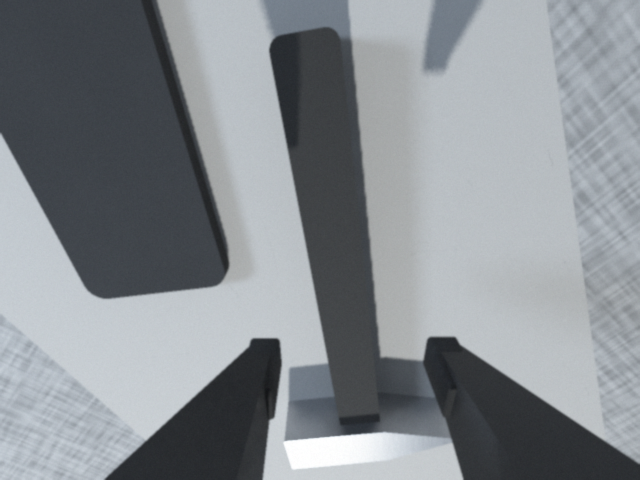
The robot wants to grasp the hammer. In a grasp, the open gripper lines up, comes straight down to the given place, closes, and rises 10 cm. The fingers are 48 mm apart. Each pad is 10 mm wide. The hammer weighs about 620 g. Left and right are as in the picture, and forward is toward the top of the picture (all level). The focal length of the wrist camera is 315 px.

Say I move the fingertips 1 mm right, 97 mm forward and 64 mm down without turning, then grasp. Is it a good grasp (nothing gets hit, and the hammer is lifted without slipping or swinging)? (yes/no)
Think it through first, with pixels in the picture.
Open fingertips: (288, 37) and (413, 35)
Their height above the table: 9 mm
Way in: a finger hits the hammer at (269, 49).
Answer: no

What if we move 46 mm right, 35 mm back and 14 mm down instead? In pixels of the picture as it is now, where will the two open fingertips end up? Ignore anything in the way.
(398, 388) and (512, 387)

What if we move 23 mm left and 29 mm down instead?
(234, 299) and (348, 297)

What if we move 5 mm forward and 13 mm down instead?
(284, 314) and (415, 313)

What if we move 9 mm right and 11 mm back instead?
(309, 375) and (446, 374)

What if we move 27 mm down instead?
(288, 303) and (405, 302)

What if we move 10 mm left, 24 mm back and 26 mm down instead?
(268, 346) and (376, 345)

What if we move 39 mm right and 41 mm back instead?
(386, 430) and (509, 429)
